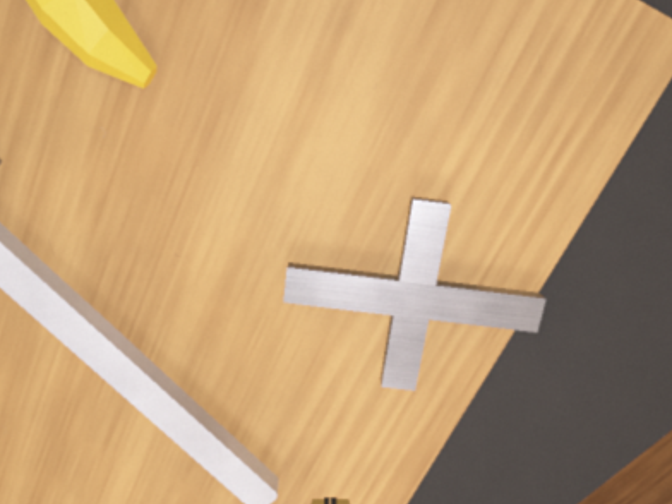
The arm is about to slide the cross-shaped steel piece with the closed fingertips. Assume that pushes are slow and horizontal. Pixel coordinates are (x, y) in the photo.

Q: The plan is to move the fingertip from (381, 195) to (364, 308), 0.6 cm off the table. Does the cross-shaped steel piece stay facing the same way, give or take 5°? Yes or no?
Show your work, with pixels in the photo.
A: In the photo, it goes mostly down.
The center of mass is at (413, 297).
The push's line passes left of the center of mass.
Pushing down, left of the center of mass, turns it counterclockwise.
Answer: No
